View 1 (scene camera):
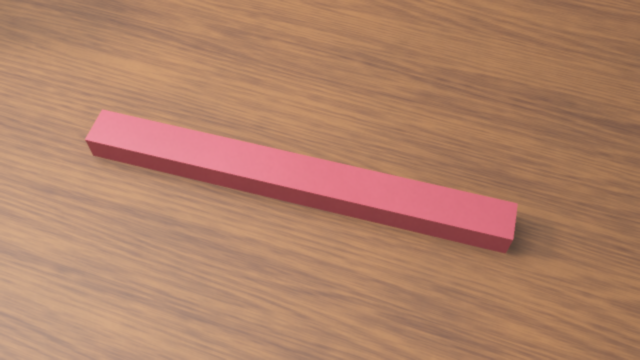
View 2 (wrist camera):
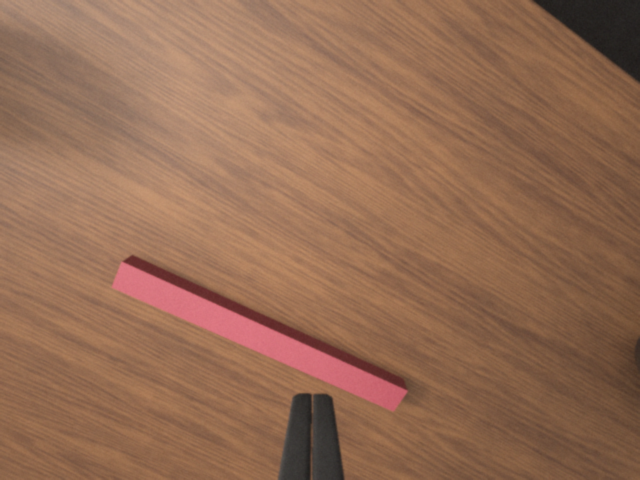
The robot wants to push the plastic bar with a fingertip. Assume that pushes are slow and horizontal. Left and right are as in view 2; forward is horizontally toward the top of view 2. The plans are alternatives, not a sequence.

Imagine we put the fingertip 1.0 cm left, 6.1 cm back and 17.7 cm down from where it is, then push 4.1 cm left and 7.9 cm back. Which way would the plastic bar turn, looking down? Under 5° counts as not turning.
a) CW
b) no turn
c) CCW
a

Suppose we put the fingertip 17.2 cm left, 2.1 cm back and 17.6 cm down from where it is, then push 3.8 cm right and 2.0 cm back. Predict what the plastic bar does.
It slides along with almost no turn.

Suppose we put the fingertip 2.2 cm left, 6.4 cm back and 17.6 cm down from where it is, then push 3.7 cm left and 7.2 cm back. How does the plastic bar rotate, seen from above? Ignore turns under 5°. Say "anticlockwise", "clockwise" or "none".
clockwise

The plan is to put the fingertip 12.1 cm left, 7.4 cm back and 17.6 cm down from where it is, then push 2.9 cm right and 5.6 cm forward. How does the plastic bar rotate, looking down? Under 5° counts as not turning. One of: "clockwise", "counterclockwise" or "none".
clockwise

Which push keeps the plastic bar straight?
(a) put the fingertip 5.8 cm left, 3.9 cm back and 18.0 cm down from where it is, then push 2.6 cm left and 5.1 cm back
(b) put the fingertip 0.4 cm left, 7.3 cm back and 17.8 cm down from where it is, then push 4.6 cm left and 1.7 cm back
(b)

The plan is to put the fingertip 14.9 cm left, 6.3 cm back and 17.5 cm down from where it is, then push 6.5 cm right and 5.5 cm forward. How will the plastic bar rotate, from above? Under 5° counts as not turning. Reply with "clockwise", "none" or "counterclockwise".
clockwise

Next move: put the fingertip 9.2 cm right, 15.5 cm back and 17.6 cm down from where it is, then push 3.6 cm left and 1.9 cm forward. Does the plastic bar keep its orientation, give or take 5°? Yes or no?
Yes

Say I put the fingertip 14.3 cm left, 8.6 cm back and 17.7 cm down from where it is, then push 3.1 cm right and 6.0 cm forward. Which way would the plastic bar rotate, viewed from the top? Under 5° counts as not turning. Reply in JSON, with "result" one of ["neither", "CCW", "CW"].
{"result": "CW"}

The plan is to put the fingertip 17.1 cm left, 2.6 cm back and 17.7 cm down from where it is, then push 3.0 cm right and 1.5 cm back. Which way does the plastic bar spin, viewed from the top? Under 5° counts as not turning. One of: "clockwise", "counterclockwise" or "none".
none

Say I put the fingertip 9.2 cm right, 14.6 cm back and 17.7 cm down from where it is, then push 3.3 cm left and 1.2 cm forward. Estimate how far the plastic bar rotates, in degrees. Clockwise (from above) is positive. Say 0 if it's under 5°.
0

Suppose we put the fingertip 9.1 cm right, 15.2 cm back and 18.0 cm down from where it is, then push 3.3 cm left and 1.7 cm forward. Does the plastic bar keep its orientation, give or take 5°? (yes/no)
yes

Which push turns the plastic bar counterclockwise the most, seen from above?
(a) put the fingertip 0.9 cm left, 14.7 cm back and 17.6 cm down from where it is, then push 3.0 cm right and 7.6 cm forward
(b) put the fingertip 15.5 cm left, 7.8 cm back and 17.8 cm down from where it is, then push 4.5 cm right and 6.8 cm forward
(a)
